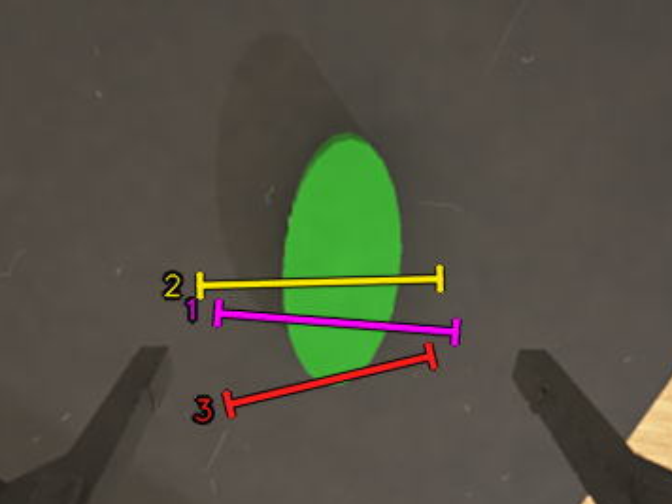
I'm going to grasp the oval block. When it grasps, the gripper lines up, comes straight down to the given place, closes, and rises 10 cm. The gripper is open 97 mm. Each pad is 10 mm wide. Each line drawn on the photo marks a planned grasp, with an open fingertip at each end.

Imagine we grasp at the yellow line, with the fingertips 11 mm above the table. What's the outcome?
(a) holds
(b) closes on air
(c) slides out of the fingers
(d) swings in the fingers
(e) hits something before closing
a
